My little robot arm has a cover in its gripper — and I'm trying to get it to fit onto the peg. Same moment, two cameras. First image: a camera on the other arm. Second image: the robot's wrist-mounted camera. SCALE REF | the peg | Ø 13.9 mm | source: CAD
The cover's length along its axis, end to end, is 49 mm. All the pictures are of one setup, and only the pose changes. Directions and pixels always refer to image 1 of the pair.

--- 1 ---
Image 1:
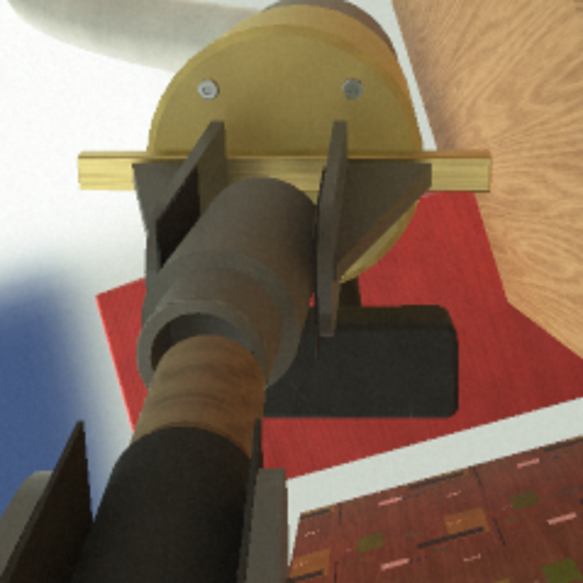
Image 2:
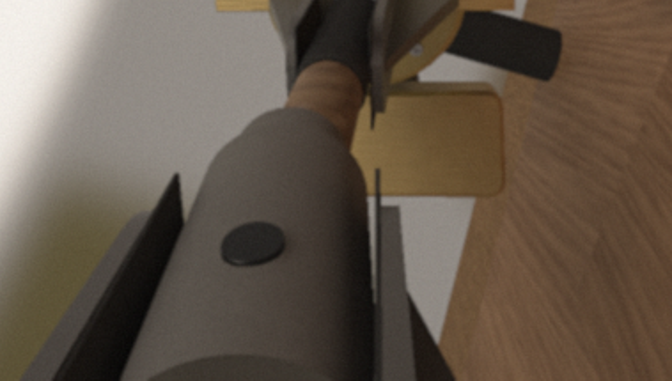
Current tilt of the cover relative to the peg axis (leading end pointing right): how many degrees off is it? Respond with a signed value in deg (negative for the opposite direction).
-7

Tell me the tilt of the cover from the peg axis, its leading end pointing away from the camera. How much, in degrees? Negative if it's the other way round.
2

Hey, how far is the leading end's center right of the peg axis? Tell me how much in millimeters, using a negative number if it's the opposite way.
-1.7
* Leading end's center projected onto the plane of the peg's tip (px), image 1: [195, 385]
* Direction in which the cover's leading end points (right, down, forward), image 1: [-0.12, 0.24, -0.96]

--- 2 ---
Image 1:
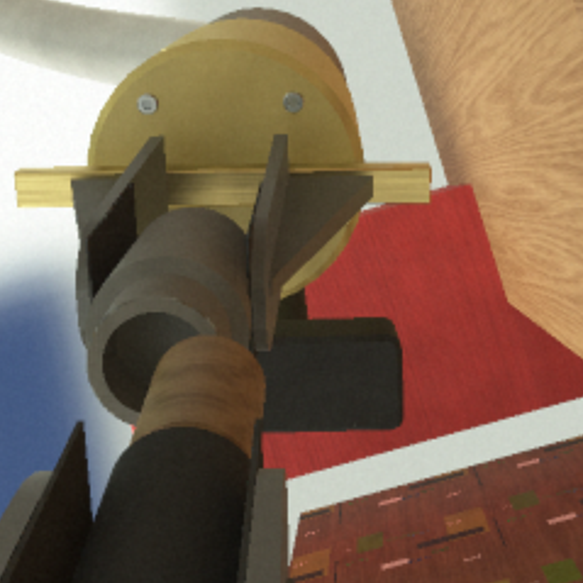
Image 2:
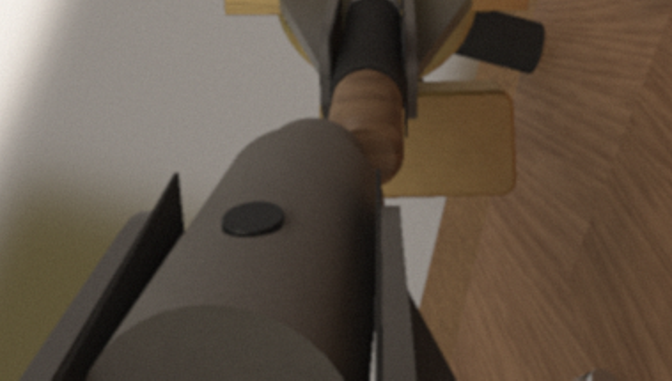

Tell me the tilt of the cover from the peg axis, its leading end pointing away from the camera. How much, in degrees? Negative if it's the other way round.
-7

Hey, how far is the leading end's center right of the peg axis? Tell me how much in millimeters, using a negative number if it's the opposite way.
-7.3
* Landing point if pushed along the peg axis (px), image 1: [150, 380]
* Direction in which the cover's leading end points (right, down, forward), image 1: [0.03, 0.12, -0.99]

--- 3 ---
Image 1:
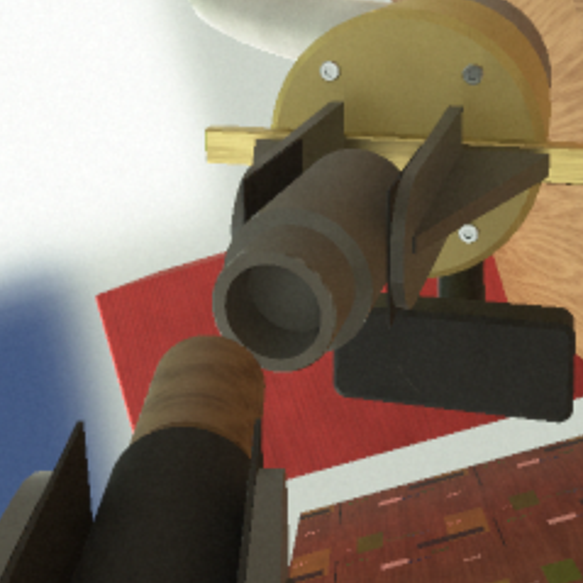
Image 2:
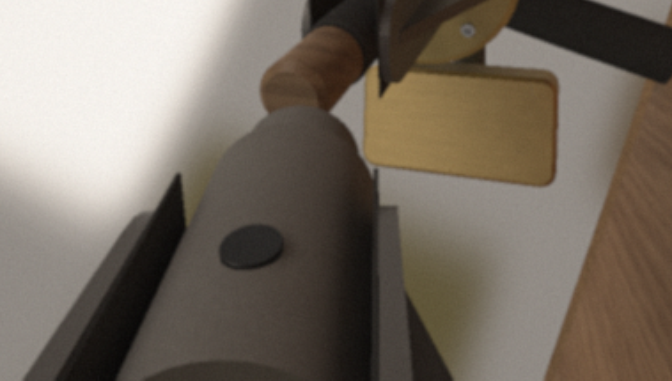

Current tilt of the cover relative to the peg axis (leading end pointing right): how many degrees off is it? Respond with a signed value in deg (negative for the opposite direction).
-17

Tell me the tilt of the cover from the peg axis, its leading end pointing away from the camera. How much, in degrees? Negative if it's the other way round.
3

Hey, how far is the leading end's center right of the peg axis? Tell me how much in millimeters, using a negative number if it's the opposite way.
6.6
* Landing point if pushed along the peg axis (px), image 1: [268, 353]
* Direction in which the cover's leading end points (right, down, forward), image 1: [-0.30, 0.23, -0.93]
